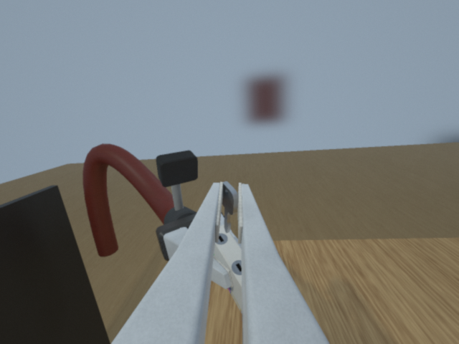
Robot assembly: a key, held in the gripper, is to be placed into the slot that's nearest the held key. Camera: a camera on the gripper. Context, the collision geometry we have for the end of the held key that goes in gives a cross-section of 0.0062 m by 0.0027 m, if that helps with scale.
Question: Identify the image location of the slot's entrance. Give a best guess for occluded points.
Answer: [220, 238]

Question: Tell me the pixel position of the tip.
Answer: [227, 231]

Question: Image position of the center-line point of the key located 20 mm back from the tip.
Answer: [228, 212]

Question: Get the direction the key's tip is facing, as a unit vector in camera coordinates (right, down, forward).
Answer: [-0.03, 0.85, 0.52]

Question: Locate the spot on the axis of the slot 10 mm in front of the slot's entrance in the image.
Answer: [221, 230]

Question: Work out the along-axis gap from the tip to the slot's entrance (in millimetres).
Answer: 19 mm

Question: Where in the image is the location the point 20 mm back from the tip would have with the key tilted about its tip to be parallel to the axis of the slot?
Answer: [228, 213]

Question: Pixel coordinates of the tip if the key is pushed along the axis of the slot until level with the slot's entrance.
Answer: [226, 247]

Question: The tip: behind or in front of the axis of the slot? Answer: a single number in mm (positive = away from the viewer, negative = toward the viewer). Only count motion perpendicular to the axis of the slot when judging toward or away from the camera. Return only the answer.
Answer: -8

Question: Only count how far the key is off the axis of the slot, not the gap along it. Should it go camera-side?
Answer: No.

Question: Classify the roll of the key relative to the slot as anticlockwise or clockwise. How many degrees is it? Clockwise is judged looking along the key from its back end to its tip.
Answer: Hard to tell from this view: somewhere between 35.0° clockwise and 5.0° anticlockwise. A closer look or another angle would help.

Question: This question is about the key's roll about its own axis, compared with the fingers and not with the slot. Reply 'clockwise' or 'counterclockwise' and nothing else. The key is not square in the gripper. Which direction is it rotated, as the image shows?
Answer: counterclockwise

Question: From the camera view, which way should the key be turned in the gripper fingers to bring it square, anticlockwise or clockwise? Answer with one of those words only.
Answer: clockwise

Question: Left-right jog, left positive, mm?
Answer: 5 mm

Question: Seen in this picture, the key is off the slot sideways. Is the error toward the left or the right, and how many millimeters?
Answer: Toward the right, 5 mm
